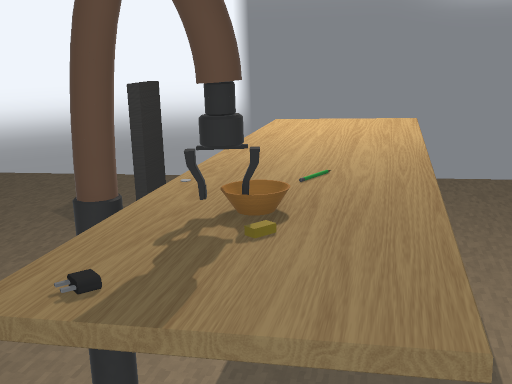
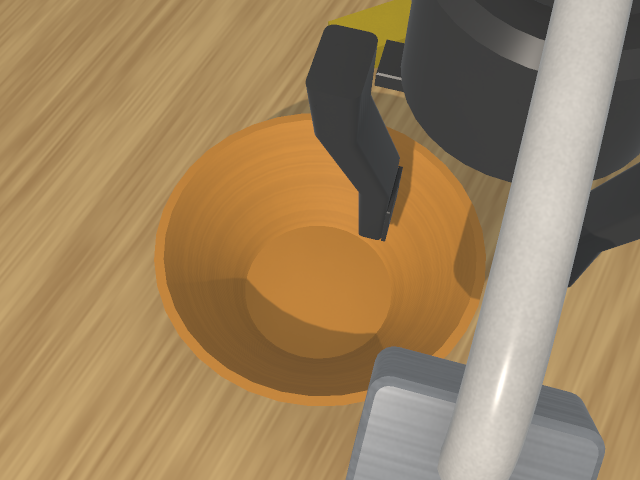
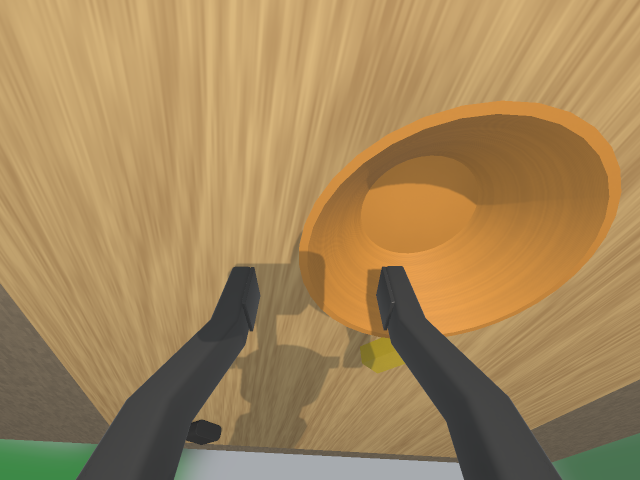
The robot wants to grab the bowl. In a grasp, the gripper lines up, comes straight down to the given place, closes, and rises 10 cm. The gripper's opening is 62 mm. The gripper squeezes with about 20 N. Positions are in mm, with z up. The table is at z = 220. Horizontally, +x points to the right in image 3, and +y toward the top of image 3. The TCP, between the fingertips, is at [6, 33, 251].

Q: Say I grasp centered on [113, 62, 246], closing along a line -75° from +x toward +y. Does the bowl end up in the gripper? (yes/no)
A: no
